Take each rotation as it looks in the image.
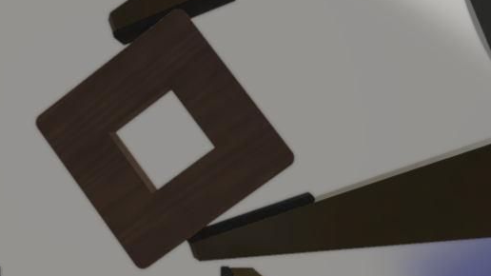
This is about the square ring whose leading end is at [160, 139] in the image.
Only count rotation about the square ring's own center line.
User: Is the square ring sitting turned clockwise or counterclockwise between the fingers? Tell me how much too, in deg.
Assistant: Counterclockwise, 16.6°
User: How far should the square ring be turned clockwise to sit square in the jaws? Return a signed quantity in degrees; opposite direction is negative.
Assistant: 16.6
